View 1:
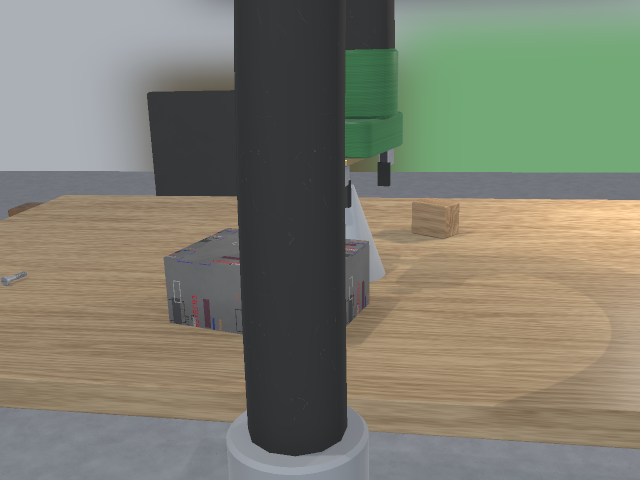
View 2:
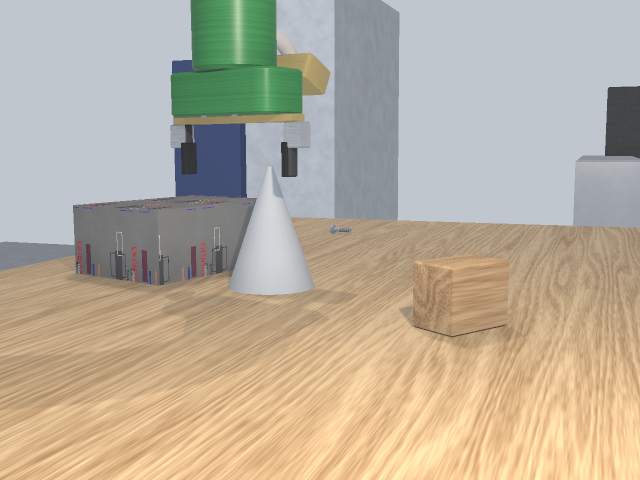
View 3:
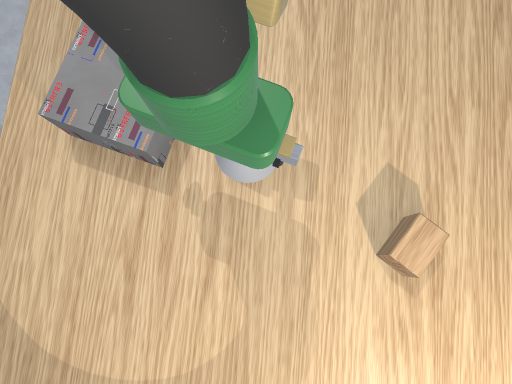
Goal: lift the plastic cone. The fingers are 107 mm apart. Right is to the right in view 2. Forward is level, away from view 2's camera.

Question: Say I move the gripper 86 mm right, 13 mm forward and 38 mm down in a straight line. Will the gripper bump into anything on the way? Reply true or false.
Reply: false
